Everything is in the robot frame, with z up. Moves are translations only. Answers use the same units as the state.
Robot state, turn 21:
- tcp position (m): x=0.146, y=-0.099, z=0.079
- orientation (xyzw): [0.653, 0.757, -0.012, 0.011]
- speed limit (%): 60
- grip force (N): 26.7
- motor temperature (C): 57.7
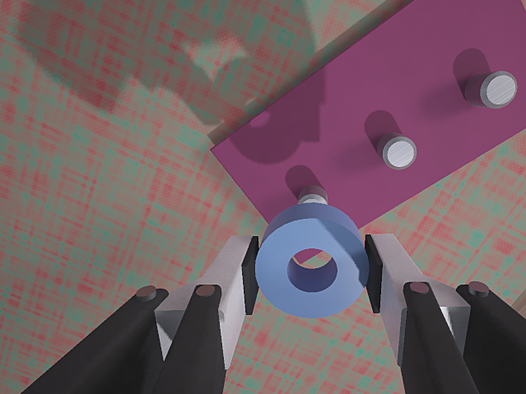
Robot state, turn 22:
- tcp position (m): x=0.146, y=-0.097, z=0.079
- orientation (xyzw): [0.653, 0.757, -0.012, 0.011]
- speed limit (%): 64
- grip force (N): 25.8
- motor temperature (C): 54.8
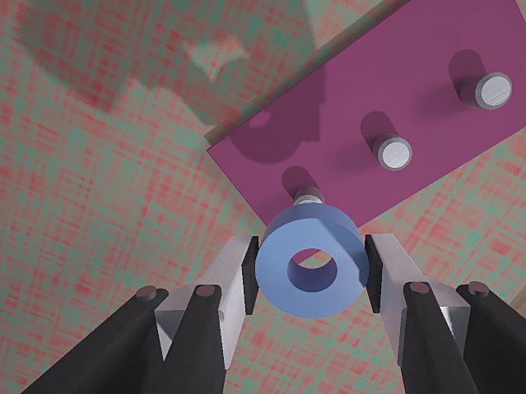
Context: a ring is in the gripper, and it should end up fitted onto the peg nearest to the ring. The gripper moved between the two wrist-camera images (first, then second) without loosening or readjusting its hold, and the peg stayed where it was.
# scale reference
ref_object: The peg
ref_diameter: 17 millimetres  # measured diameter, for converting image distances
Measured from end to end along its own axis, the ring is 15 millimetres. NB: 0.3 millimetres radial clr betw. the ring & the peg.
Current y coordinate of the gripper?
-0.097 m
